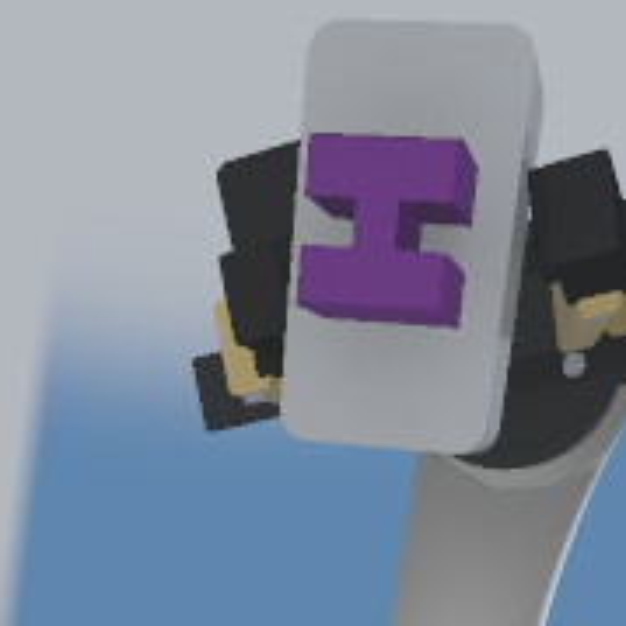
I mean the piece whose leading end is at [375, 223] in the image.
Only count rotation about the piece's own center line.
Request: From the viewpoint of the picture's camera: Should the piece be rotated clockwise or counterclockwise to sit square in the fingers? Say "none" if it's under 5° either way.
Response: counterclockwise
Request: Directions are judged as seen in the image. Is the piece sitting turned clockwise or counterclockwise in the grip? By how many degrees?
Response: clockwise, 16°
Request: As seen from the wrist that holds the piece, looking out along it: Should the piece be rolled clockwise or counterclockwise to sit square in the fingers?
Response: clockwise
